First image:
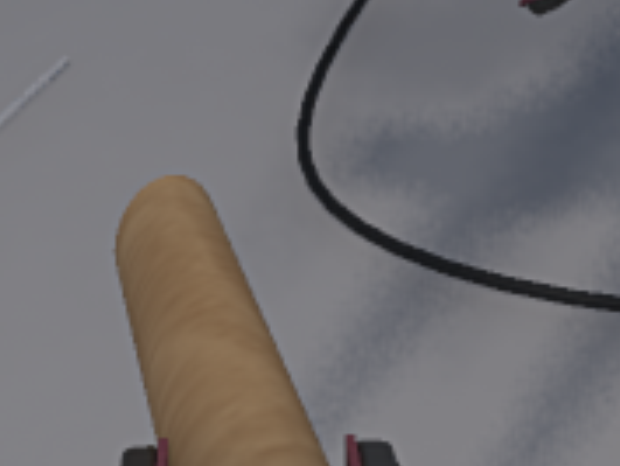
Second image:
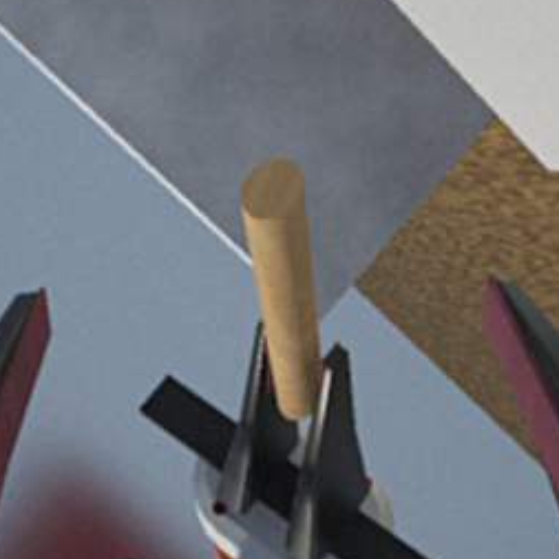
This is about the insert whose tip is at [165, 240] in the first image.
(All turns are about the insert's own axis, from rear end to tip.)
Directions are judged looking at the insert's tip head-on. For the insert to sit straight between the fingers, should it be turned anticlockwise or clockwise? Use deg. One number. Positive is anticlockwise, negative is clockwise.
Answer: -18
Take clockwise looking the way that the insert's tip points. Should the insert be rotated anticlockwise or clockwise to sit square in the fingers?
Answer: anticlockwise
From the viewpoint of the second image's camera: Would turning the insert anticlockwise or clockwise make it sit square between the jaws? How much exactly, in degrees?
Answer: 18° clockwise
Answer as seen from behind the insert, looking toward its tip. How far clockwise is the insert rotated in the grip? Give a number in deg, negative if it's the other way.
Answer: +18
